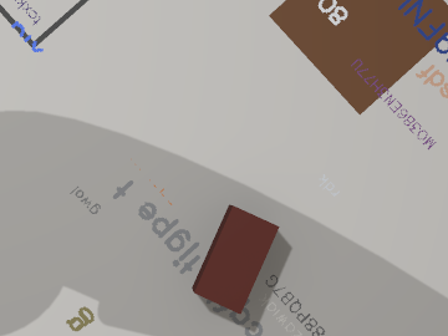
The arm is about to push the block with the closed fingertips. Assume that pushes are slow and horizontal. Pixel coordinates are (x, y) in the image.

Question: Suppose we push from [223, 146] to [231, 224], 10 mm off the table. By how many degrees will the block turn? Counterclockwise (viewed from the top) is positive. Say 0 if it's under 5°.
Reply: 0
